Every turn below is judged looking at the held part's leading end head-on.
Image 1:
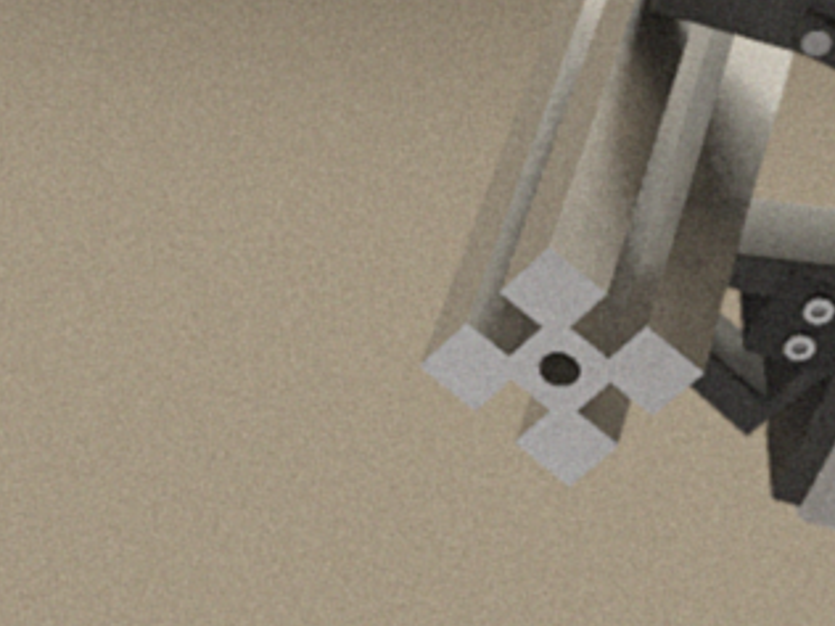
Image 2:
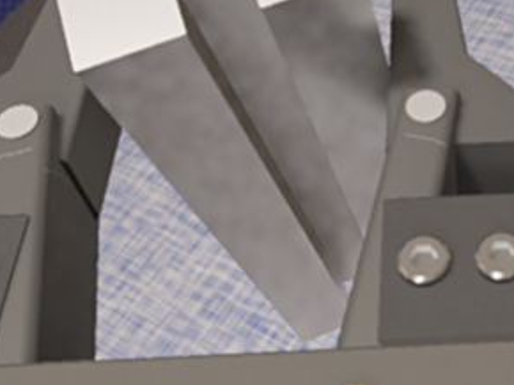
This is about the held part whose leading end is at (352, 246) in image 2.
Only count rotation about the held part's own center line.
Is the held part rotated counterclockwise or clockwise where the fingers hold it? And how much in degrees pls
clockwise, 19.8°
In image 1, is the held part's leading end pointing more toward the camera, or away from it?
toward
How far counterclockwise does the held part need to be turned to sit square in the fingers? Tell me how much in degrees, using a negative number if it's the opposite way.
19.8
